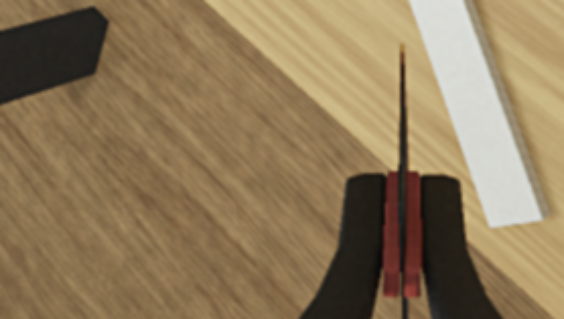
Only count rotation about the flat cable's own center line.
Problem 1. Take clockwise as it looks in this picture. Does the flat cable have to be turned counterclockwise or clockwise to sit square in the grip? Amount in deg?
3° clockwise
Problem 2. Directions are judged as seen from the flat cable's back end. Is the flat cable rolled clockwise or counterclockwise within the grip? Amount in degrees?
3° counterclockwise
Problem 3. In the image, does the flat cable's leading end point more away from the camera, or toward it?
away
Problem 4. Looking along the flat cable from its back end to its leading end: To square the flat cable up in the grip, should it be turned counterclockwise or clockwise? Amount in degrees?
3° clockwise
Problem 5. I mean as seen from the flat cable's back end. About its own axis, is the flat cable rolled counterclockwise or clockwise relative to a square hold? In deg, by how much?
3° counterclockwise
